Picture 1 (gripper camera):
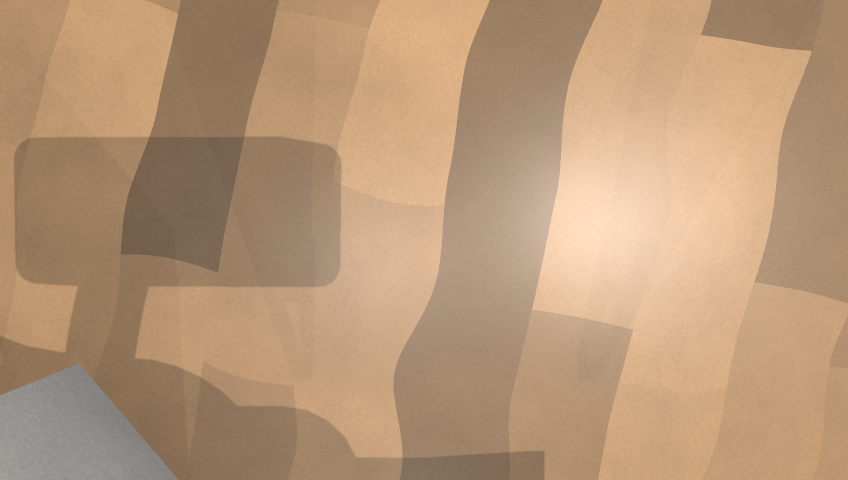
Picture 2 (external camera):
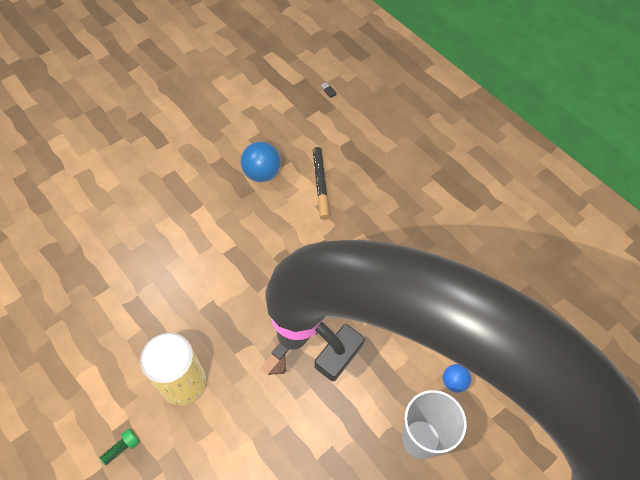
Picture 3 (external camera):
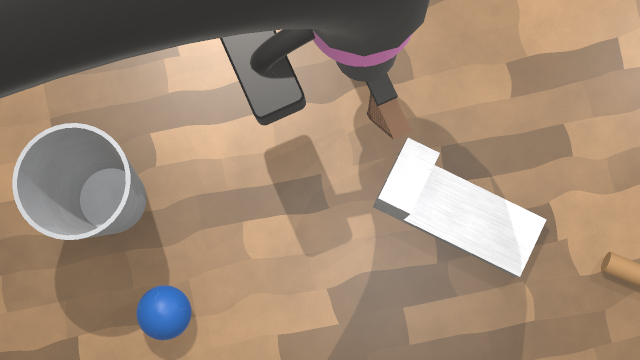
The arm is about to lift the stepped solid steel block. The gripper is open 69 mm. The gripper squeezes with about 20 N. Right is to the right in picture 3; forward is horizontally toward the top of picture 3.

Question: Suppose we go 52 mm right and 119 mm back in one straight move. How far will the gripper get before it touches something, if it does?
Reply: About 19 mm
